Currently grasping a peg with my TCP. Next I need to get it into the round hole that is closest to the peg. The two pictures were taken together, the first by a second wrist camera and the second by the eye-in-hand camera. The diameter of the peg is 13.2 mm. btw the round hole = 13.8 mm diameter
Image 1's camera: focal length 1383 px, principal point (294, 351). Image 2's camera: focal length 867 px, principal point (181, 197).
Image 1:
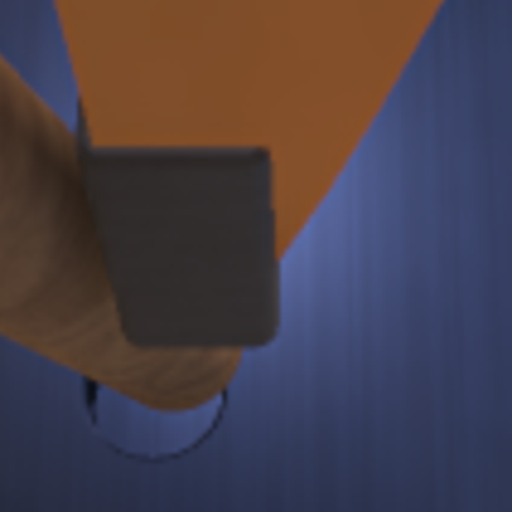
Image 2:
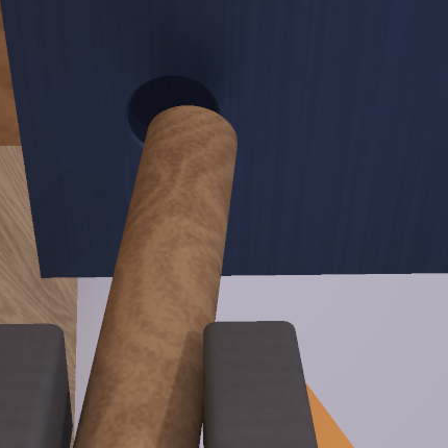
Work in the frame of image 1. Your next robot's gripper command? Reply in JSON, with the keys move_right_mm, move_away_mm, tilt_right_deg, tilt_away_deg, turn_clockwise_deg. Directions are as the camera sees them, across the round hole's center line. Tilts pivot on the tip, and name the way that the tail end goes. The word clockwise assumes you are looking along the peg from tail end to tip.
{"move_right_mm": -3.3, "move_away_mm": -0.9, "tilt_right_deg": 10, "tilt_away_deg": 5, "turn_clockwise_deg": 0}
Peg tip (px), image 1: (174, 342)
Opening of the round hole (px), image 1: (154, 388)
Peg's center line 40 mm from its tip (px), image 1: (36, 239)
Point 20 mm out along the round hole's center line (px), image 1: (130, 324)
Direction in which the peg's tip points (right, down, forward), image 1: [0.14, 0.16, 0.98]
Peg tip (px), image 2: (191, 140)
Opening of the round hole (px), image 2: (172, 117)
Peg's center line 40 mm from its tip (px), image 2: (149, 378)
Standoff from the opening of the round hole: 9.2 mm
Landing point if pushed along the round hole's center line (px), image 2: (190, 106)
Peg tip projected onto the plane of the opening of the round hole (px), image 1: (182, 370)
